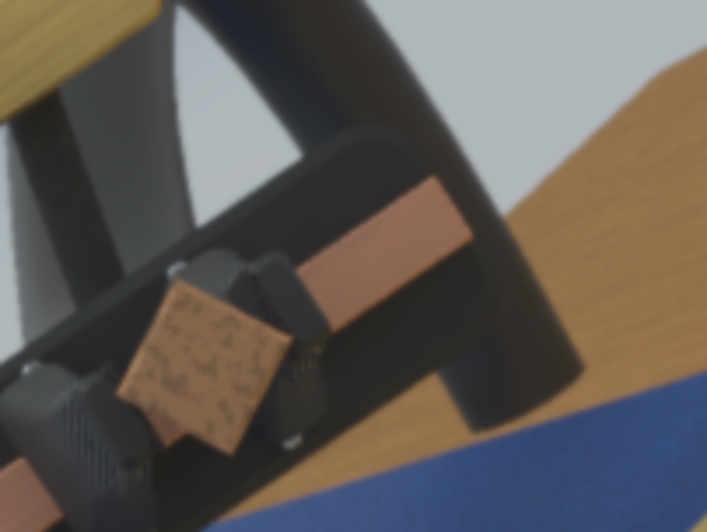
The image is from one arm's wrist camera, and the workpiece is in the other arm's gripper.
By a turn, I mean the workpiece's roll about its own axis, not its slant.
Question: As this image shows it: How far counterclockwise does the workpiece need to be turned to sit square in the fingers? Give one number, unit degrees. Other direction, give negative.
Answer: -29
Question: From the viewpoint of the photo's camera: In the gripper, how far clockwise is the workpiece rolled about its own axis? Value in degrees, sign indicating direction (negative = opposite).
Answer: -29
